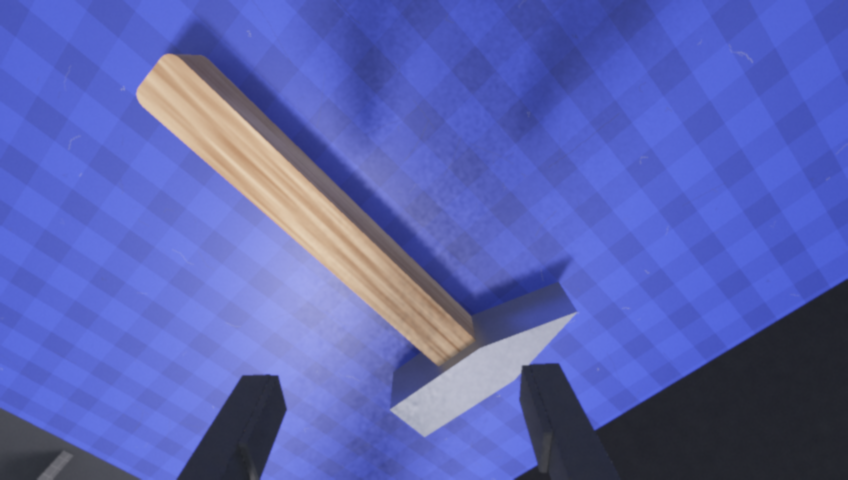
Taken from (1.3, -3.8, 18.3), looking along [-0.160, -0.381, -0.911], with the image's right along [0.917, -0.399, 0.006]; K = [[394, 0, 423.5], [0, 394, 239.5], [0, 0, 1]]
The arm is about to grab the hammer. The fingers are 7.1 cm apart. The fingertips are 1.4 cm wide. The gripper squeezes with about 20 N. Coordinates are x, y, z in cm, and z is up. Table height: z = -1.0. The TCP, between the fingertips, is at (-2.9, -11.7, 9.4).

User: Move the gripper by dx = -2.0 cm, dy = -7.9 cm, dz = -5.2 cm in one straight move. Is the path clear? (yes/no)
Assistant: yes

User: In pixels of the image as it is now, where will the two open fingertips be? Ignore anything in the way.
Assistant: (364, 431) and (505, 426)

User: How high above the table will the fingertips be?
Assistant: 5.1 cm

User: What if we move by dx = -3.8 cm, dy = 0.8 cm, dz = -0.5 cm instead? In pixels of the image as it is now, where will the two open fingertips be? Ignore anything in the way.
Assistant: (171, 398) and (392, 389)

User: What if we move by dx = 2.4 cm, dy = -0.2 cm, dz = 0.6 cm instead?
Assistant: (355, 384) and (610, 374)

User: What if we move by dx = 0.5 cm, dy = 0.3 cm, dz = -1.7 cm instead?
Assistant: (307, 341) and (518, 332)

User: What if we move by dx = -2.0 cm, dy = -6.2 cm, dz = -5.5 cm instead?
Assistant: (350, 405) and (493, 400)

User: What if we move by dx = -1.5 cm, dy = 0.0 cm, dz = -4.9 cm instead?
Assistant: (290, 312) and (458, 306)

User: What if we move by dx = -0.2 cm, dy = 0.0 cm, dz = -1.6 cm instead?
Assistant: (294, 356) and (503, 348)

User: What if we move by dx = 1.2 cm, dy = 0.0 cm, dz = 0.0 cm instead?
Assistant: (317, 379) and (557, 370)
